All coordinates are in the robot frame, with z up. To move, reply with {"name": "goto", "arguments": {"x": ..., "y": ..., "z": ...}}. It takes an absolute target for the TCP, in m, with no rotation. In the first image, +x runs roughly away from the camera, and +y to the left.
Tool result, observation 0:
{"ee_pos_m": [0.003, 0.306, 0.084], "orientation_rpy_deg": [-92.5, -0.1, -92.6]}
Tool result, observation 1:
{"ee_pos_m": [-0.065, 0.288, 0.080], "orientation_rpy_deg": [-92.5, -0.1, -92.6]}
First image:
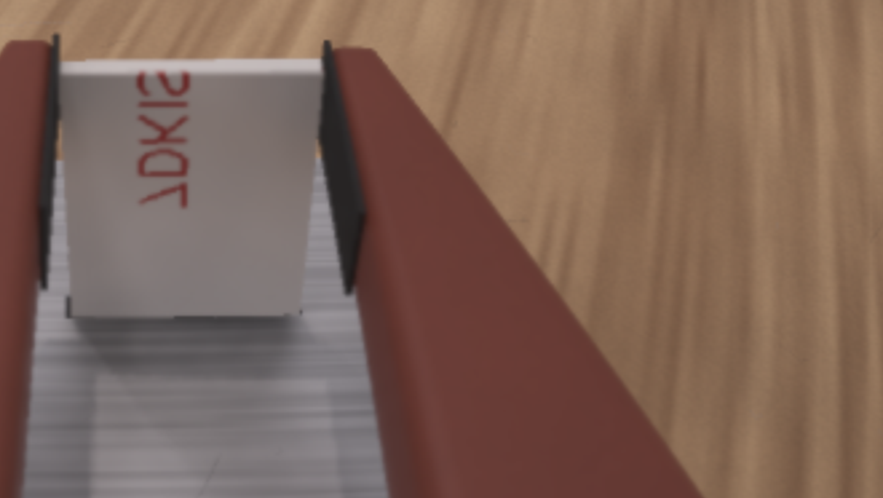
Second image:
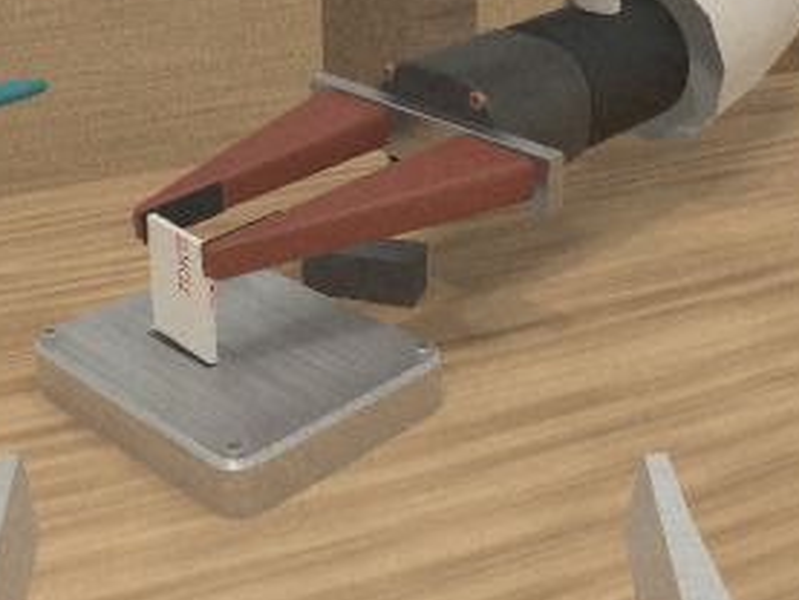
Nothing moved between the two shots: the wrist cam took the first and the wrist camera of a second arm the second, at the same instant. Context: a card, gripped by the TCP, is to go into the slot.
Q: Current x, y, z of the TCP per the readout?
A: [-0.065, 0.288, 0.080]
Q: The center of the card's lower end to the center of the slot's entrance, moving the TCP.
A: {"name": "goto", "arguments": {"x": -0.064, "y": 0.288, "z": 0.079}}
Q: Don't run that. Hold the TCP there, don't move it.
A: {"name": "goto", "arguments": {"x": -0.065, "y": 0.288, "z": 0.080}}
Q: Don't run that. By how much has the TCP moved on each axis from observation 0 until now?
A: [-0.068, -0.018, -0.004]
